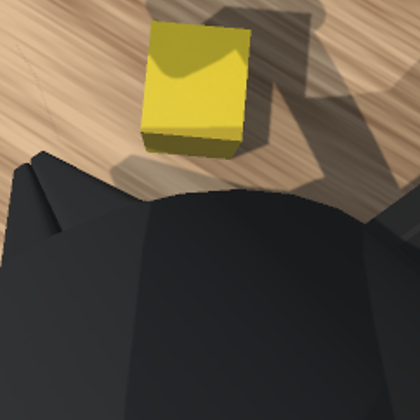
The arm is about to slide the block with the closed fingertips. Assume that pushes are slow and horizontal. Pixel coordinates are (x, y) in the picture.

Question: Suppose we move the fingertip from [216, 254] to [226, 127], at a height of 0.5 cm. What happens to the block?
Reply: It slides, and turns counterclockwise by about 25° (seen from above).
